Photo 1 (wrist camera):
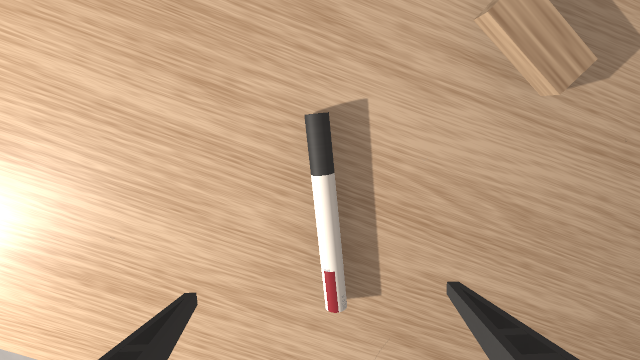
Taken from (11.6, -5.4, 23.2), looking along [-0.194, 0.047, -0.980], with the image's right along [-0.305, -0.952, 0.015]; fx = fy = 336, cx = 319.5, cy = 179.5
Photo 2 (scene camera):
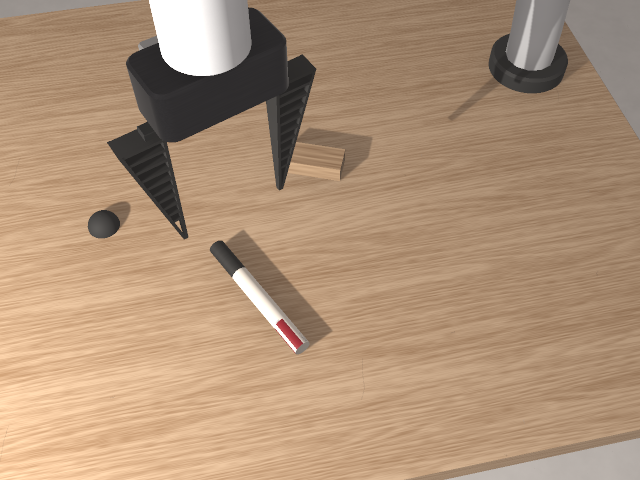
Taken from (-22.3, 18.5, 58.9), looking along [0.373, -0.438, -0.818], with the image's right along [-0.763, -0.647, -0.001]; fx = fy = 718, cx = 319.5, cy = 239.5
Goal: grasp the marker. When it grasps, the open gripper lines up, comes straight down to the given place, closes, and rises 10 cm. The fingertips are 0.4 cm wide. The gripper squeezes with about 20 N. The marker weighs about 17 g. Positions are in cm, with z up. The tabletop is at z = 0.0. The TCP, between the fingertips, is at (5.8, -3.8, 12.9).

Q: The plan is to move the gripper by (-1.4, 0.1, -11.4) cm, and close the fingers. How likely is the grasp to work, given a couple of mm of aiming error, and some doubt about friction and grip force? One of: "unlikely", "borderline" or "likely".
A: unlikely

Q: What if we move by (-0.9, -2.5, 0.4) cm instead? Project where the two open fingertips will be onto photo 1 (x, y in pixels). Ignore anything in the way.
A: (274, 308) and (531, 297)
